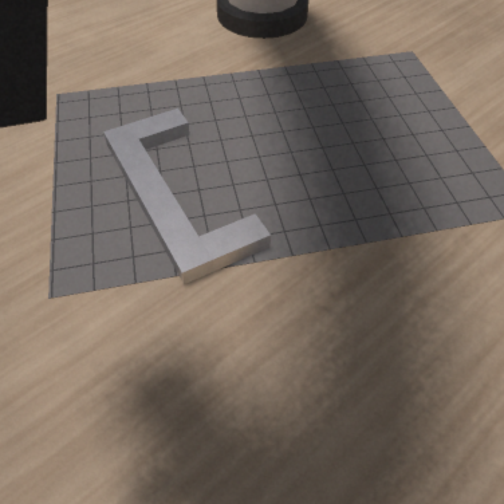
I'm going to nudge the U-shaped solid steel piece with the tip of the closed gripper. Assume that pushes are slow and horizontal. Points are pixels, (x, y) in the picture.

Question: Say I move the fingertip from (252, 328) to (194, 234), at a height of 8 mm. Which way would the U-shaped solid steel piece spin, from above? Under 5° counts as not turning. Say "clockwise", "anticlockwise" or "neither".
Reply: neither
